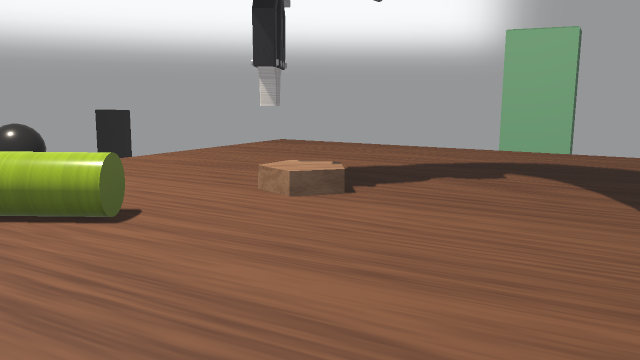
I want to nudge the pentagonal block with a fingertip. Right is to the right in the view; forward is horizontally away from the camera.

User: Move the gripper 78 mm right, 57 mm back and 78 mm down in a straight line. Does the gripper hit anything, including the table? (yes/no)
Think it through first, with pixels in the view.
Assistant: Path of the gripper's tip: (270, 105) to (376, 223)
Height above the table: 59 mm to -19 mm
After 67 mm, a finger hits the pentagonal block at (315, 167).
Answer: yes
